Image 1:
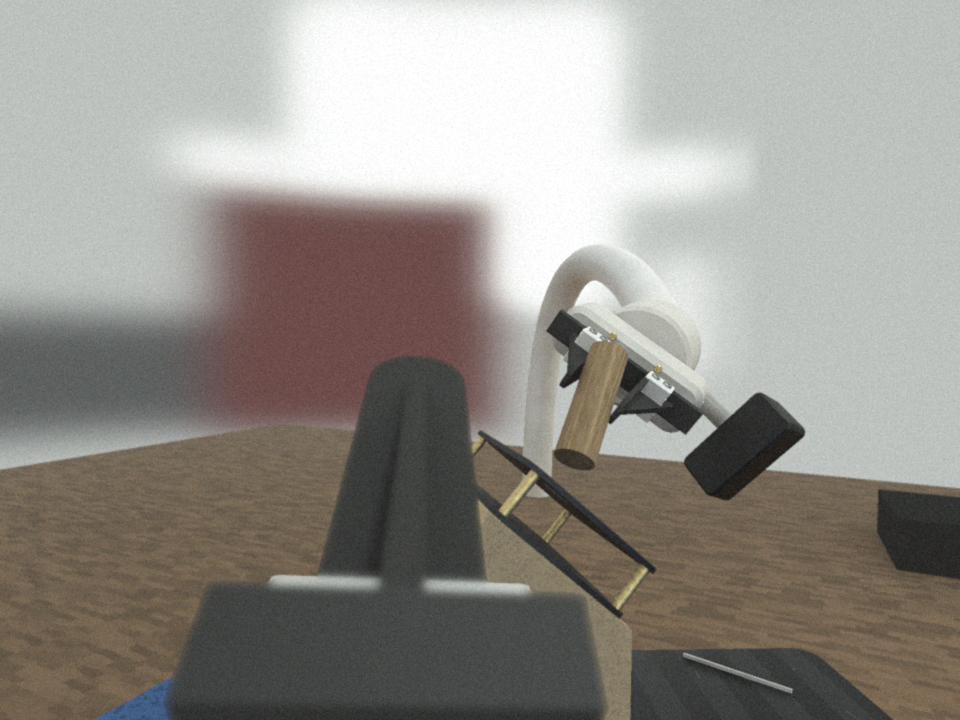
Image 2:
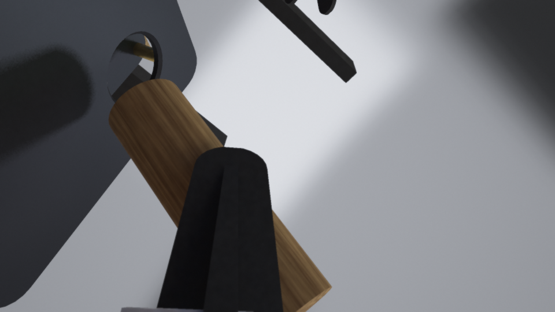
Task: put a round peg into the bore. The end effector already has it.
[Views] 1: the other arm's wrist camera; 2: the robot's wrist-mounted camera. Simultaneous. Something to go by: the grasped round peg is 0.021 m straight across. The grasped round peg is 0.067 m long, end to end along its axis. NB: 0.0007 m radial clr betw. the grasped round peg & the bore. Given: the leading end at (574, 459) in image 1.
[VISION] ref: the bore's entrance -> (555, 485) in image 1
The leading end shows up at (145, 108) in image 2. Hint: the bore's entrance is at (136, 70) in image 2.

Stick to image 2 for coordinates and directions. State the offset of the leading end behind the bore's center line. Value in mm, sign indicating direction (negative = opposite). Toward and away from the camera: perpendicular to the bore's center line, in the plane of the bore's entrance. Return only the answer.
-11.5
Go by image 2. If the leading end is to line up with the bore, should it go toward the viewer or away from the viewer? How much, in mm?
away, 11.5 mm
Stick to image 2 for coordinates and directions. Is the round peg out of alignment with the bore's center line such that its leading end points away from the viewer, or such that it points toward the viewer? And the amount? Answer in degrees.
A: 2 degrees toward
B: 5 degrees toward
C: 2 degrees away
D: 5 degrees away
D
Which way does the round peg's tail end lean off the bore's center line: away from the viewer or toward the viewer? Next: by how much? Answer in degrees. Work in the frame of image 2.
toward, 5 degrees
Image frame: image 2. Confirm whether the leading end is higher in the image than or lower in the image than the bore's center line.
lower
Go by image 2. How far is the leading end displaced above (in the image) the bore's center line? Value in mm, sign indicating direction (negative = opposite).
-9.2
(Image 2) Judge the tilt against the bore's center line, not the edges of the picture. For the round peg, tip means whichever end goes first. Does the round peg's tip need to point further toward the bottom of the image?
Yes
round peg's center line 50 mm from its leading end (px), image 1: (600, 378)
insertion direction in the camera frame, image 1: [-0.64, 0.76, -0.13]
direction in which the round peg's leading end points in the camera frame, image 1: [-0.36, 0.79, -0.50]
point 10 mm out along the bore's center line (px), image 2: (162, 80)
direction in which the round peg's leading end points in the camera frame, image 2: [-0.60, -0.72, 0.35]
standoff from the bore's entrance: 16.3 mm
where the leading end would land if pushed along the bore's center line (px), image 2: (100, 89)
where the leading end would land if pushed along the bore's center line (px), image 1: (553, 485)
